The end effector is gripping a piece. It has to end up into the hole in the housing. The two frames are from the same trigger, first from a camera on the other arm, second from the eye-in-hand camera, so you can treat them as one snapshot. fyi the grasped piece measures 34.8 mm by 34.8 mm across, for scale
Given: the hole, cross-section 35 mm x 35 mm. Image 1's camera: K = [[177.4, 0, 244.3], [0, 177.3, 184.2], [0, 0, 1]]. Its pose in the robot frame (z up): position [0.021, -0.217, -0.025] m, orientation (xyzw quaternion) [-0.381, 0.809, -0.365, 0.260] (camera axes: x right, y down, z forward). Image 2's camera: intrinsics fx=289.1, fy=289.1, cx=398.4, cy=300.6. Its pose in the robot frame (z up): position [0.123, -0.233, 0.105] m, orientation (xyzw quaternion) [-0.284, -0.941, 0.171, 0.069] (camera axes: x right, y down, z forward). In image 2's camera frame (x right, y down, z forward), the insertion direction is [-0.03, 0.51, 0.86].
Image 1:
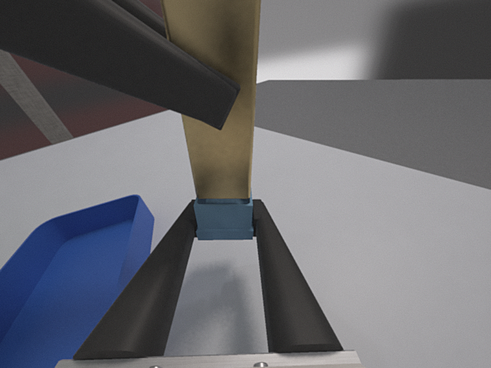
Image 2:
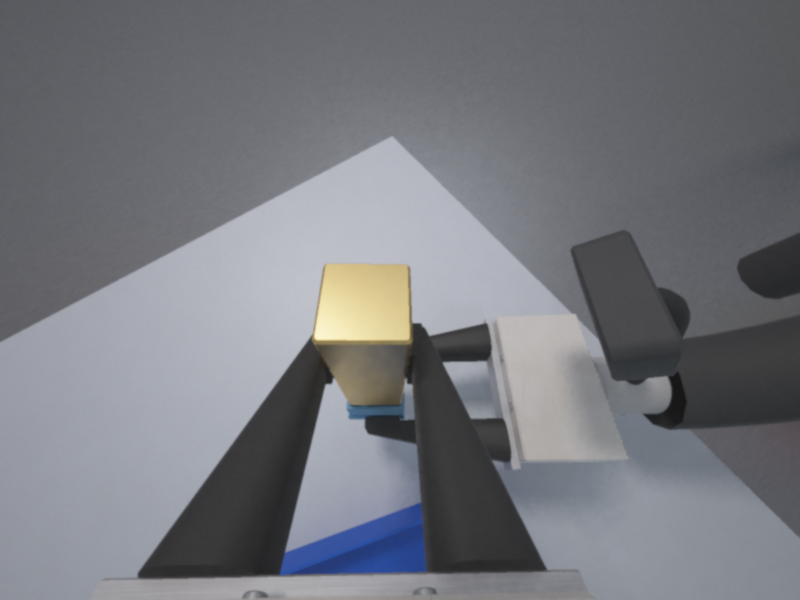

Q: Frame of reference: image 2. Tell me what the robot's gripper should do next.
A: It's lined up and straight, so guide it straight in.
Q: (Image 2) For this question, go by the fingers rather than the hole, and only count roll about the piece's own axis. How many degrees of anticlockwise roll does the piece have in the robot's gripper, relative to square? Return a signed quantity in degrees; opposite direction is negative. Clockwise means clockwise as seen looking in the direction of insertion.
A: 0
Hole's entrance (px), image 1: [225, 187]
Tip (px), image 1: [224, 183]
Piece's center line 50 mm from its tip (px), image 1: [220, 110]
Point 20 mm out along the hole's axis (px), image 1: [223, 163]
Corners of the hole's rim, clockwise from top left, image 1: [204, 174], [248, 174], [250, 204], [196, 204]
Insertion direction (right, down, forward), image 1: [-0.02, 0.80, 0.60]
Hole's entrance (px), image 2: [376, 380]
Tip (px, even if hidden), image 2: [375, 378]
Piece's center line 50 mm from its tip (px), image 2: [372, 352]
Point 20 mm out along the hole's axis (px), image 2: [374, 371]
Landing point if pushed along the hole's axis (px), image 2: [376, 380]
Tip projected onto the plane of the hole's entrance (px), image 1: [225, 187]
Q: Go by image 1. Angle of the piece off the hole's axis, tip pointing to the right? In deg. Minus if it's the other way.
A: 0
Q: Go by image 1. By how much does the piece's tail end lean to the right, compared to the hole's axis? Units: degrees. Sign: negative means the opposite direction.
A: 0
